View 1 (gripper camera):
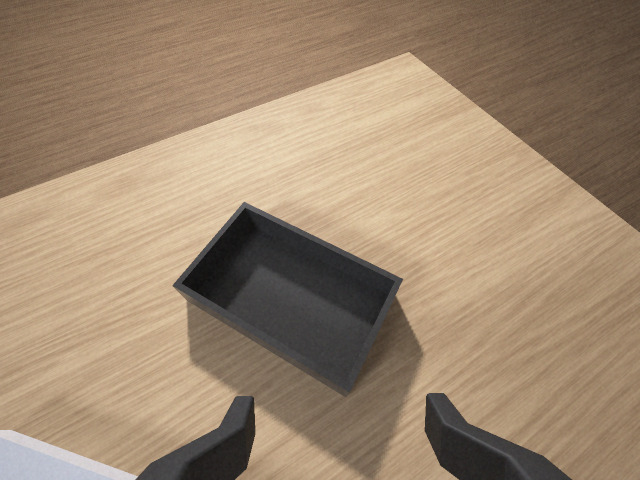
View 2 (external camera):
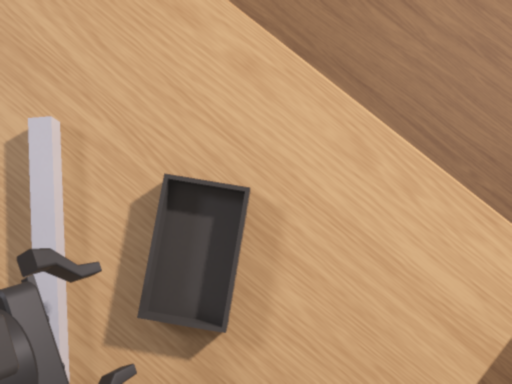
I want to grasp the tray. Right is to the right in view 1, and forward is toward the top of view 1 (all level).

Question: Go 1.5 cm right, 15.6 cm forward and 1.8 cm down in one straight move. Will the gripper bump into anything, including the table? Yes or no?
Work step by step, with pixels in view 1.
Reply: Path of the gripper's tip: (340, 414) to (352, 173)
Height above the table: 5.6 cm to 3.8 cm
Nothing is in the way.
Answer: No
